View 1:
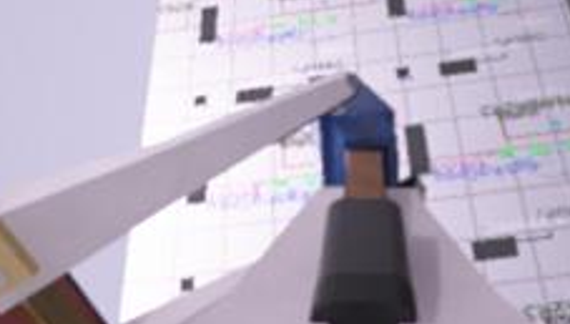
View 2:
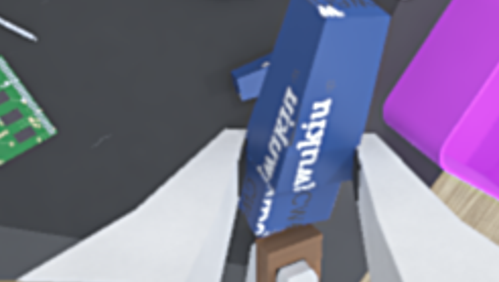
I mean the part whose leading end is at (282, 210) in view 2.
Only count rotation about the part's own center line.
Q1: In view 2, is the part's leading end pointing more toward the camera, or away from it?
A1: away
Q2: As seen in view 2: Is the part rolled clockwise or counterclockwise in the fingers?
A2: counterclockwise
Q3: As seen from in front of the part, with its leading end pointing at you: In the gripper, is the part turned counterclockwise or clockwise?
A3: clockwise
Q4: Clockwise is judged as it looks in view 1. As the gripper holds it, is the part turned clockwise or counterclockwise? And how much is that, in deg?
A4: clockwise, 30°
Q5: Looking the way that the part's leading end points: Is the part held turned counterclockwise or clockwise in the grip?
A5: counterclockwise
